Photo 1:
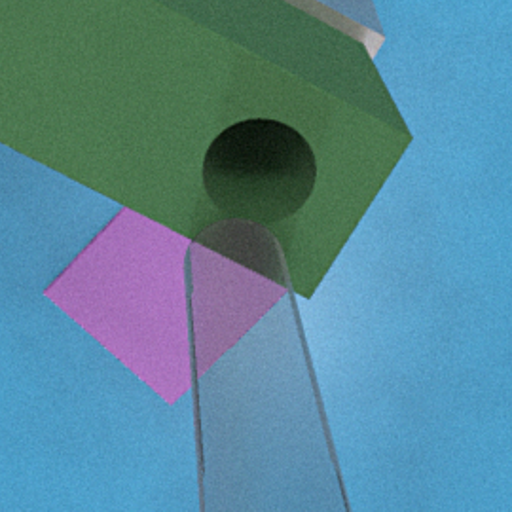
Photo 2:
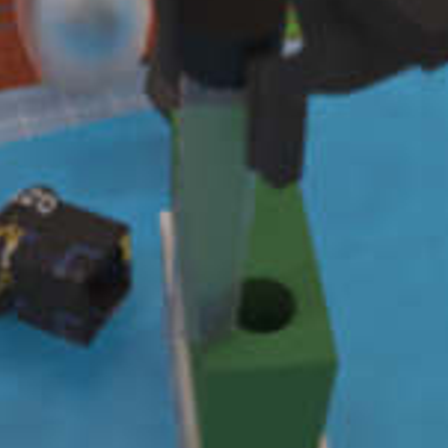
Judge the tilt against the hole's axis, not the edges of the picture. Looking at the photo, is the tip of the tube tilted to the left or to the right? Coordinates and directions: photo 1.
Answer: To the left.
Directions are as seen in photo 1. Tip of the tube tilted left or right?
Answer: Left
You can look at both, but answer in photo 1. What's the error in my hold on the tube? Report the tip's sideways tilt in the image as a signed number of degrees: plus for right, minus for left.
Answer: -4°
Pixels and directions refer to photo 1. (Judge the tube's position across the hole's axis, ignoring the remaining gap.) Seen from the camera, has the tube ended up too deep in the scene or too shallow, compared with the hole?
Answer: Too deep
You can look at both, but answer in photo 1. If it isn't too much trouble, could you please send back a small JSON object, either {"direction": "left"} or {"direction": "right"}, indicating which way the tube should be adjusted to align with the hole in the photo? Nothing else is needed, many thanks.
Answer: {"direction": "right"}
